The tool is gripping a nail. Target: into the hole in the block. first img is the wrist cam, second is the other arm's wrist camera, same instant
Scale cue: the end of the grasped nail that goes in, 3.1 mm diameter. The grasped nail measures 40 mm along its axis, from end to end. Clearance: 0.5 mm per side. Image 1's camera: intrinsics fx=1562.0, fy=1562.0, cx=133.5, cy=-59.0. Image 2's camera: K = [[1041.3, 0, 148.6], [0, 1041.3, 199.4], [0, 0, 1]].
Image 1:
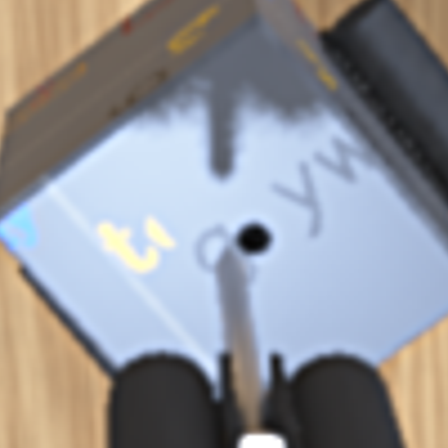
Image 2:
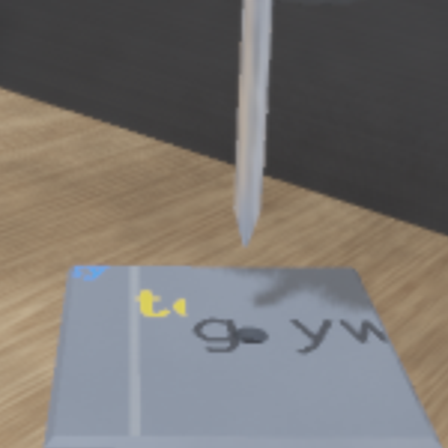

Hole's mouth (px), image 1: (253, 239)
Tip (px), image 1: (226, 246)
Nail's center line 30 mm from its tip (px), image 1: (248, 404)
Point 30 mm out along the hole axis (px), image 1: (279, 385)
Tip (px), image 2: (245, 246)
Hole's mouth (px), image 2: (250, 335)
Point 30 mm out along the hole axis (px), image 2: (264, 77)
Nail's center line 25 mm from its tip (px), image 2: (256, 30)
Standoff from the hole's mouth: 8.9 mm
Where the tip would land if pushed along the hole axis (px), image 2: (242, 315)
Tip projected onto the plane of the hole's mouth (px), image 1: (221, 209)
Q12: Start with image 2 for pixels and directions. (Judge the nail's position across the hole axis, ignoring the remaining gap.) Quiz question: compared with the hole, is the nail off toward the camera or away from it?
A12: Away from it
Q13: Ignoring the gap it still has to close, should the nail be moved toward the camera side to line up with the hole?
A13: Yes
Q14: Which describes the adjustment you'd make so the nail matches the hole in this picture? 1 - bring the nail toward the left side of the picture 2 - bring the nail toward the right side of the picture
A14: 2
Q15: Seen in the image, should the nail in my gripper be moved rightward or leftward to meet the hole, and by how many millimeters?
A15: Rightward, 1.1 mm
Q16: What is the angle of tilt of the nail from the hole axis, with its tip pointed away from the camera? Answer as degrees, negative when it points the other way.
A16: 0
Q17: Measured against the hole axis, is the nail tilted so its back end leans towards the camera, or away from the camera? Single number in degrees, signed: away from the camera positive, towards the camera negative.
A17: 0
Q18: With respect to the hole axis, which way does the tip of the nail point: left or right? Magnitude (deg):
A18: 0°
